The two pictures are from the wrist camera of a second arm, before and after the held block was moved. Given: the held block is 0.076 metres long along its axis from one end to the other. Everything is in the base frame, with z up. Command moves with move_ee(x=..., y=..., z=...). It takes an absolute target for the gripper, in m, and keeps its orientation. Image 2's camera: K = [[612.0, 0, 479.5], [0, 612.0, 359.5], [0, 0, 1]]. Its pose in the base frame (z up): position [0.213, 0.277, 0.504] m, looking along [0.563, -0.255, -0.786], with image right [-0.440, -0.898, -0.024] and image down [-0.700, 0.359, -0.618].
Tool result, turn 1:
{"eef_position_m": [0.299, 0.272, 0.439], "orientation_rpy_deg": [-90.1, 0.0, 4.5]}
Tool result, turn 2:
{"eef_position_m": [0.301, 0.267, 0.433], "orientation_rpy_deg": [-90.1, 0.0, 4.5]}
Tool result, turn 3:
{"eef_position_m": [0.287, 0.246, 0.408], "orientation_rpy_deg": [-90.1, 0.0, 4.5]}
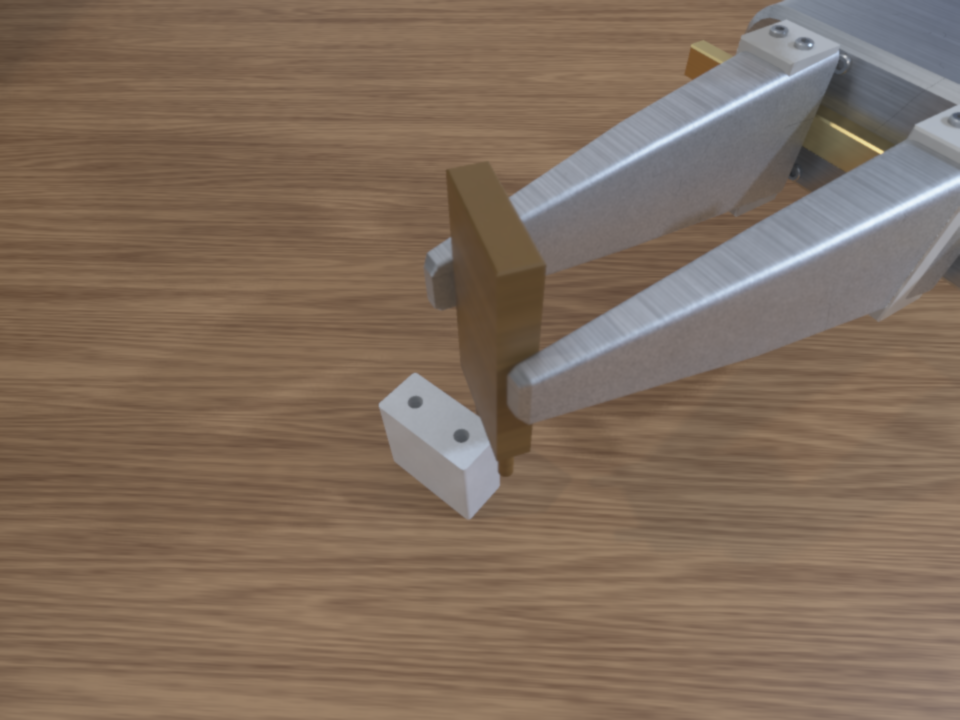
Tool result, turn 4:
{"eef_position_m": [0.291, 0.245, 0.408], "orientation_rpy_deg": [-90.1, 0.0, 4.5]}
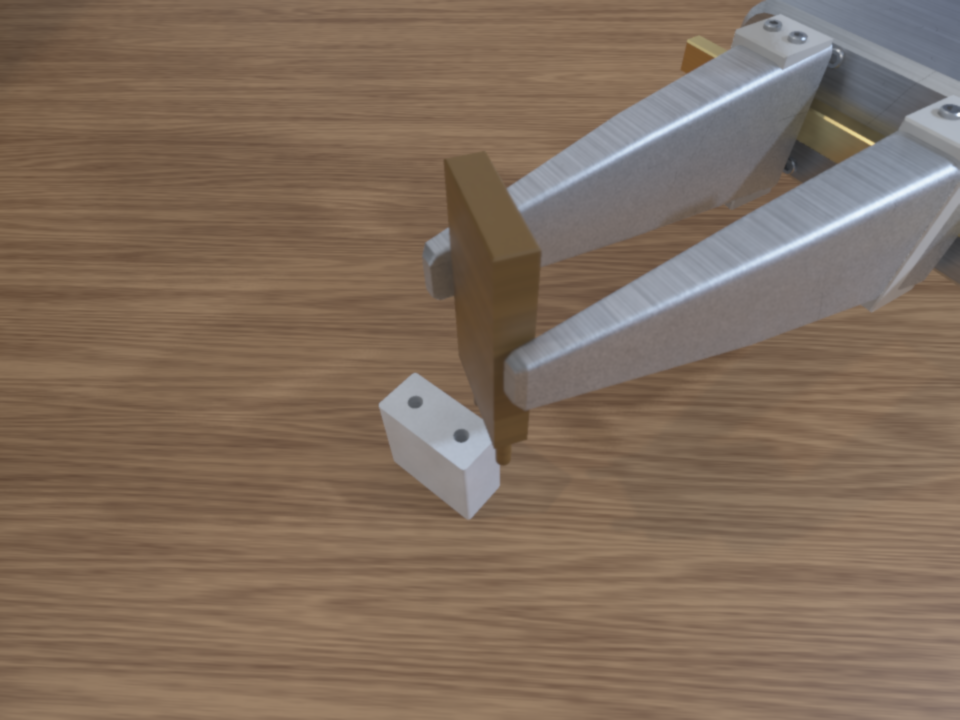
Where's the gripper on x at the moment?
0.291 m
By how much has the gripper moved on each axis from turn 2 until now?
[-0.010, -0.022, -0.025]
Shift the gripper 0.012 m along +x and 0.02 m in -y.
move_ee(x=0.303, y=0.225, z=0.408)
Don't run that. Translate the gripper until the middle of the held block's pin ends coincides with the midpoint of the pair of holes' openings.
move_ee(x=0.311, y=0.254, z=0.392)
